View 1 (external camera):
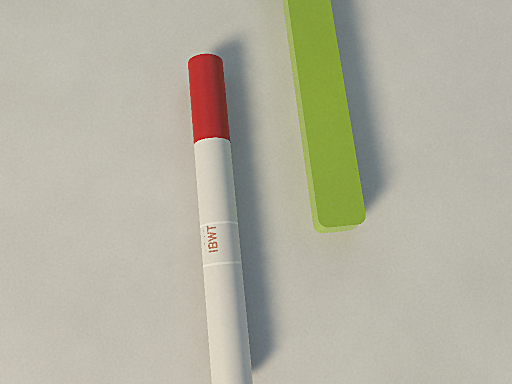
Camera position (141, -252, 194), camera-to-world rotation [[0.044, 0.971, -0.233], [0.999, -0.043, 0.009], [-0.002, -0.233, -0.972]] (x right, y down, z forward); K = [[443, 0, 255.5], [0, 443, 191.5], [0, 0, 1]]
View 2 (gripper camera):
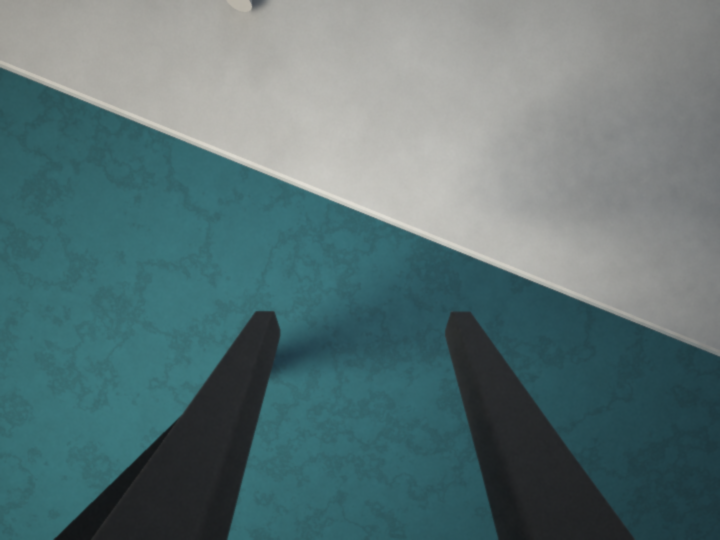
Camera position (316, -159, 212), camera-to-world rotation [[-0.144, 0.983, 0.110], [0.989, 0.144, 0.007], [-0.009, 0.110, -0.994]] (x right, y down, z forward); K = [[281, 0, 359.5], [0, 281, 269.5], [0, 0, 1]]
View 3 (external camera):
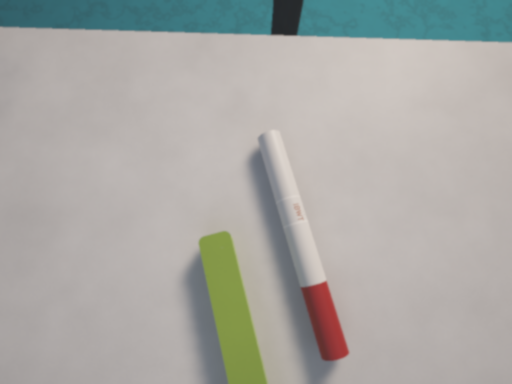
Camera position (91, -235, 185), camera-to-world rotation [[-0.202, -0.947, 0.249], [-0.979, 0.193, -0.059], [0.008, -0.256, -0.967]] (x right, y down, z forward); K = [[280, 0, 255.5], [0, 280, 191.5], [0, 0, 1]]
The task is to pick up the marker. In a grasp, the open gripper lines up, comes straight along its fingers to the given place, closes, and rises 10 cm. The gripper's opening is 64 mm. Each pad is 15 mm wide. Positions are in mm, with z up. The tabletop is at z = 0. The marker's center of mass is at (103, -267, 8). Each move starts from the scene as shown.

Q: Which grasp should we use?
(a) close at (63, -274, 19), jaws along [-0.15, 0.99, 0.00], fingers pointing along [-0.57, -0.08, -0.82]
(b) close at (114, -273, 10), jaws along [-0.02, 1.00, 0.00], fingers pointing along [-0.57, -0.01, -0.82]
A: (b)

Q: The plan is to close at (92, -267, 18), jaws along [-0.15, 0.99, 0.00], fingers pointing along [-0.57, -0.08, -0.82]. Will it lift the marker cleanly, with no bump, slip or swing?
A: No

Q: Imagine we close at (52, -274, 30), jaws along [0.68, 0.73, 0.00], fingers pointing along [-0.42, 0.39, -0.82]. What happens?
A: The fingers miss it, and close on air.

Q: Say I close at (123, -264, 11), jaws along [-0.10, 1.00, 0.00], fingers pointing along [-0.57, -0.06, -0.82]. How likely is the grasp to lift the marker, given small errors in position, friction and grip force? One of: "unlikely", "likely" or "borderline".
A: likely

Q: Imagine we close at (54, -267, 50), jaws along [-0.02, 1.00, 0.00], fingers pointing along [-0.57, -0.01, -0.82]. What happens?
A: The fingers miss it, and close on air.

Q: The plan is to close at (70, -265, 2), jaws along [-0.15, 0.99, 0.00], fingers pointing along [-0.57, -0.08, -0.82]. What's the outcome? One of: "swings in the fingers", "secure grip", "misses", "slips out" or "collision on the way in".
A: collision on the way in

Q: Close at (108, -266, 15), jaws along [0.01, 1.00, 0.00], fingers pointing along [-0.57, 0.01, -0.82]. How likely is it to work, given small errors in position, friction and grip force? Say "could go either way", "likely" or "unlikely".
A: could go either way
